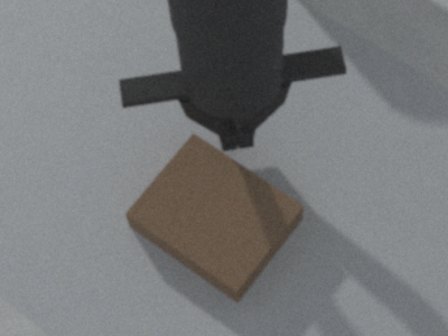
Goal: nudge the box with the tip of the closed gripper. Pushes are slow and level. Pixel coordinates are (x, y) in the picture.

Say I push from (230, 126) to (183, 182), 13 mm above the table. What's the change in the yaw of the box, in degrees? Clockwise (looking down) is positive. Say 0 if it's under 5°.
-32
